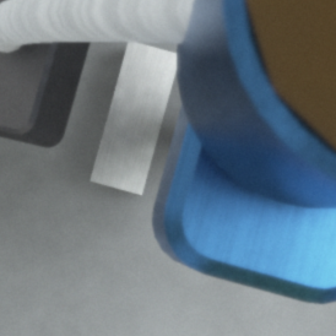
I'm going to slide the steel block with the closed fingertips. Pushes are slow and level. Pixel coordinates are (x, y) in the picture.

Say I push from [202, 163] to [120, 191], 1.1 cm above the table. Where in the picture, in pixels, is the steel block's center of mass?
[134, 119]

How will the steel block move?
It slides, and turns clockwise by about 20° (seen from above).
